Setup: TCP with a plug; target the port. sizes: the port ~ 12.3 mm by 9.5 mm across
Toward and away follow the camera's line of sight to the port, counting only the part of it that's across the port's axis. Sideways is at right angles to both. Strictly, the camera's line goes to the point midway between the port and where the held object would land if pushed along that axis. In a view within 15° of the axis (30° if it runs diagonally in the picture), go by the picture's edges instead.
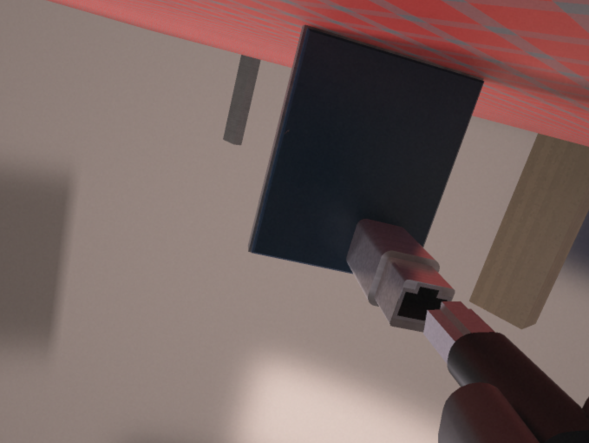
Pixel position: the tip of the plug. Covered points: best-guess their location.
(446, 320)
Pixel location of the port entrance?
(422, 307)
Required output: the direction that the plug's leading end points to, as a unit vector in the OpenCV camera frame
[-0.17, -0.35, 0.92]
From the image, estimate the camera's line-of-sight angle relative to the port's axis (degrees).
34
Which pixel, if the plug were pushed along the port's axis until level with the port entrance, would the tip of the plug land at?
(432, 302)
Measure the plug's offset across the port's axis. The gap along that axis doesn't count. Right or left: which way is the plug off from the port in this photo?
It's off to the right.
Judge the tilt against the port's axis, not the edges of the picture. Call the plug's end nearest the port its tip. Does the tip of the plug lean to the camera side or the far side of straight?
It leans to the camera side, by 3°.
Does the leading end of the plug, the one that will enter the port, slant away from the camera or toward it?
toward
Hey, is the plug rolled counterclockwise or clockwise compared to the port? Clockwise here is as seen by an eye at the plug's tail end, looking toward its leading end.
counterclockwise
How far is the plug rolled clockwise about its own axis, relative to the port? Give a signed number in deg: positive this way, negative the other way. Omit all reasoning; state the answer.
-12
